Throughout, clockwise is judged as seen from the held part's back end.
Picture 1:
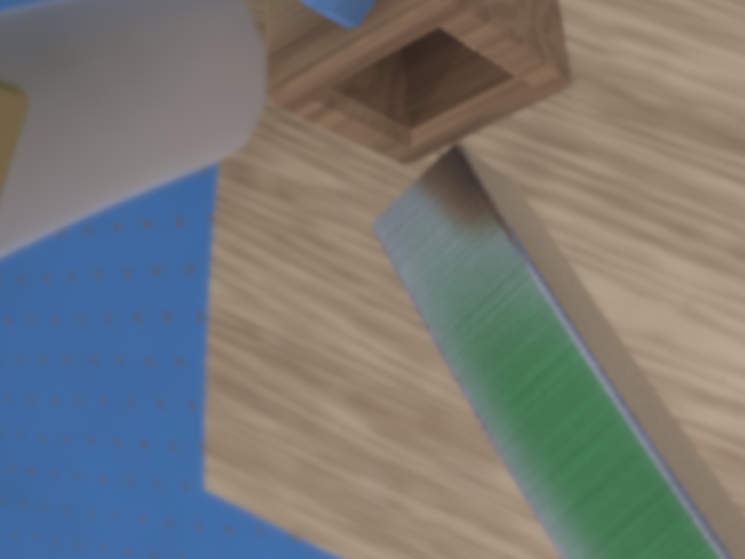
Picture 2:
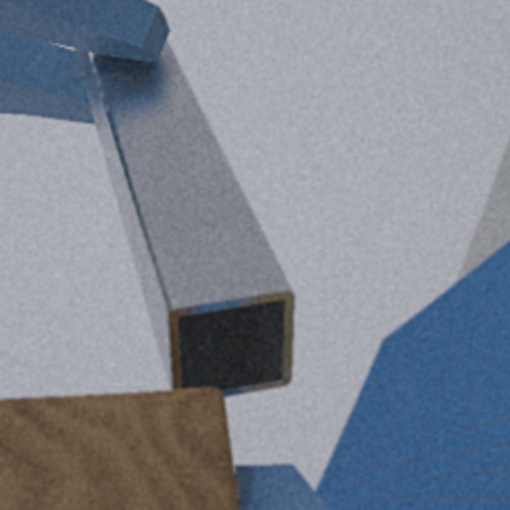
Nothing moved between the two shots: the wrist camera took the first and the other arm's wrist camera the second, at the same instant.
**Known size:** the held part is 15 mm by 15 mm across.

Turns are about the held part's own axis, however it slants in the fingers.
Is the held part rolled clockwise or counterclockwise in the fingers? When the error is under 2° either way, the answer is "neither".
Counterclockwise

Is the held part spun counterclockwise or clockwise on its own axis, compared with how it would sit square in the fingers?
Counterclockwise
